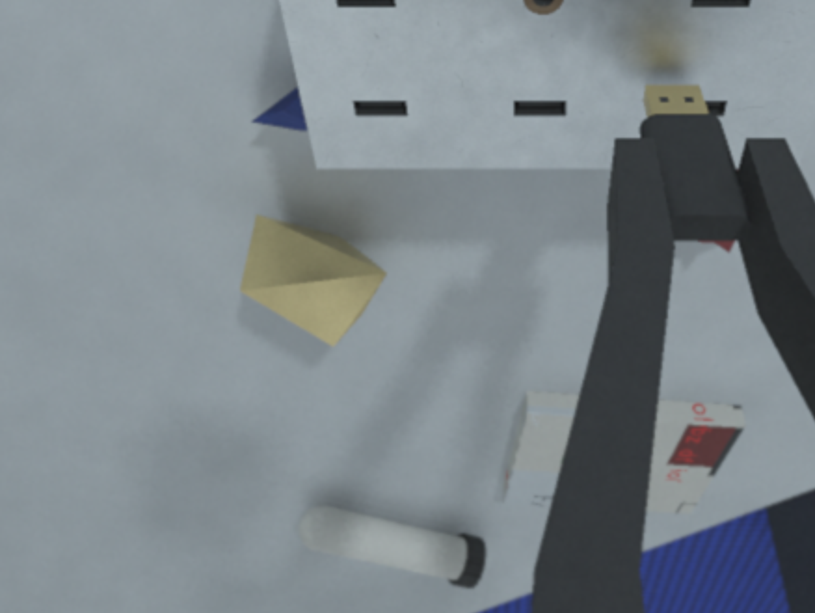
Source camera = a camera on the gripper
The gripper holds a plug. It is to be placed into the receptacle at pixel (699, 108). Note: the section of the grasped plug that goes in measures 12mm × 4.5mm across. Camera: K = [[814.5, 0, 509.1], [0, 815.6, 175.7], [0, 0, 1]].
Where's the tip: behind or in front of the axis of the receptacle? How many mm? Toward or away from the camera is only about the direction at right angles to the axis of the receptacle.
In front, 9.8 mm
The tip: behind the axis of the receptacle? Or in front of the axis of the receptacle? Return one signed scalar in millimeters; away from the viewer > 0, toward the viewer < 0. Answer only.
-9.8
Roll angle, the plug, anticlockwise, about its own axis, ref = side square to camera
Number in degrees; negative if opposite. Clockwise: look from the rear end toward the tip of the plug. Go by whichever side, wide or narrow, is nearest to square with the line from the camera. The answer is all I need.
-19
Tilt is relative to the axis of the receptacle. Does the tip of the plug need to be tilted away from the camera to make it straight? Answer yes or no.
no
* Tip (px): (671, 92)
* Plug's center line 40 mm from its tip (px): (704, 220)
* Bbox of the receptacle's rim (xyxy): [671, 100, 727, 116]
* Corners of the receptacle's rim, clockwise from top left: (673, 100), (727, 100), (724, 116), (671, 116)
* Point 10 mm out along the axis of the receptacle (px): (706, 136)
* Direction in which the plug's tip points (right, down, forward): [0.00, -0.66, 0.75]
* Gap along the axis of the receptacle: 4.0 mm
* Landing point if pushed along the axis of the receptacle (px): (668, 81)
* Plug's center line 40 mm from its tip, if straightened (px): (702, 226)
